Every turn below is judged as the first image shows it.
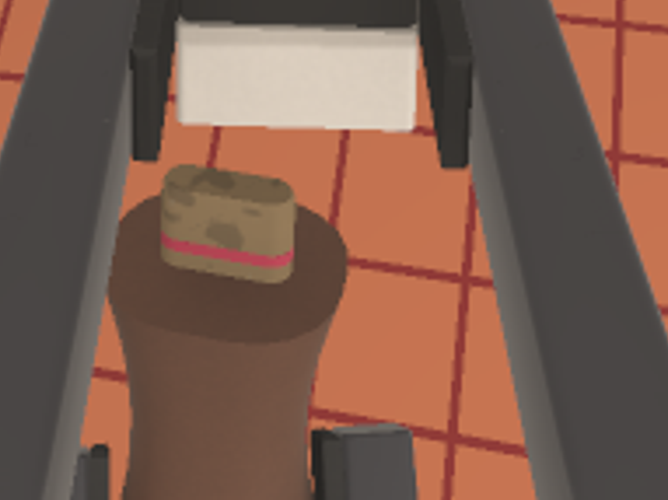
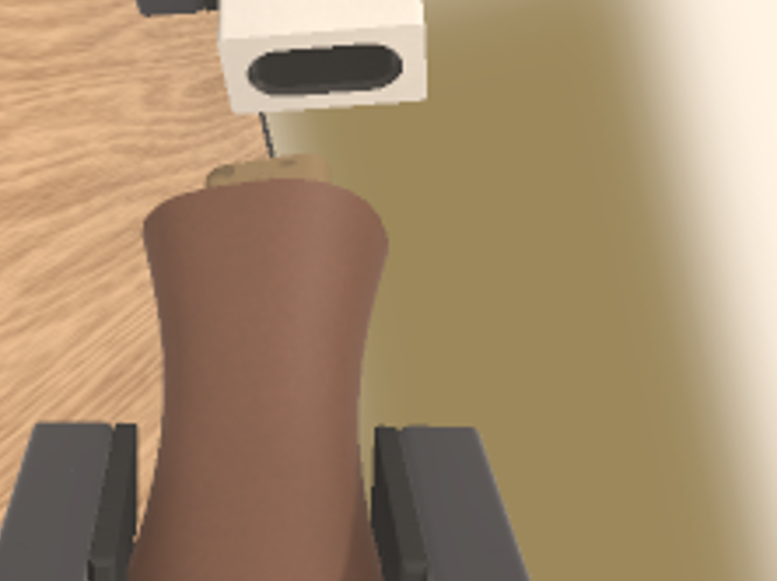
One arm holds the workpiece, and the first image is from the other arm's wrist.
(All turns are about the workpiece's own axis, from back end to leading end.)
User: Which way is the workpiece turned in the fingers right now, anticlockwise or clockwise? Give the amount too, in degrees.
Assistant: Clockwise, 18°
